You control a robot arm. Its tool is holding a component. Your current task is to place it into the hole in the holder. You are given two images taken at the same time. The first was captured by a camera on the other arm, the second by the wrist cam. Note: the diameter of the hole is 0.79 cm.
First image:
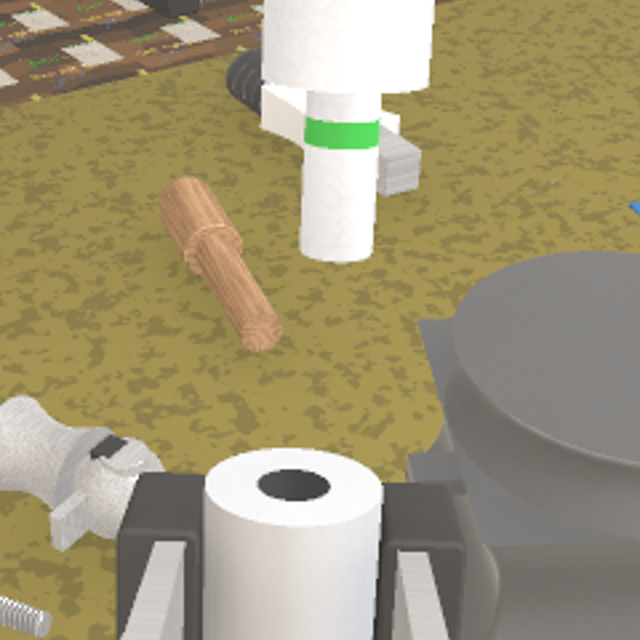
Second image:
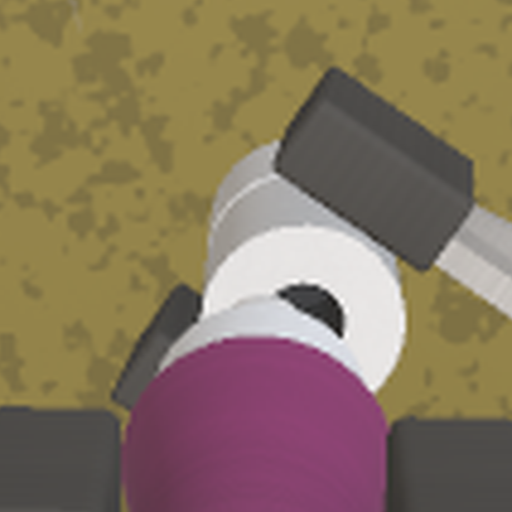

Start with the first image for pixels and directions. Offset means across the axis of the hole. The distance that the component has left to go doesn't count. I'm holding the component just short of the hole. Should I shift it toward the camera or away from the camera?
I should shift it toward the camera.

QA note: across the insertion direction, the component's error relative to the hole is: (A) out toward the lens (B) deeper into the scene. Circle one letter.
B

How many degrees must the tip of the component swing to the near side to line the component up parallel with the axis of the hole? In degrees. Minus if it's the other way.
-1
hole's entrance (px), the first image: (293, 484)
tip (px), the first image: (335, 252)
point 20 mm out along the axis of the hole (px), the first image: (301, 307)
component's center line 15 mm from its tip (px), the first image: (343, 108)
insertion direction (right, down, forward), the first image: [-0.03, 0.92, 0.38]
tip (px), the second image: (262, 336)
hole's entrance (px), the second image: (303, 323)
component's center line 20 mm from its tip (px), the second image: (259, 417)
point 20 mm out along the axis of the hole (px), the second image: (305, 395)
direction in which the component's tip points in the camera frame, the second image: [0.03, -0.27, 0.96]
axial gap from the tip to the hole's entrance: 24 mm
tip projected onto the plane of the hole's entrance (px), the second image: (264, 256)
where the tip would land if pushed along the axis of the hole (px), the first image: (325, 459)
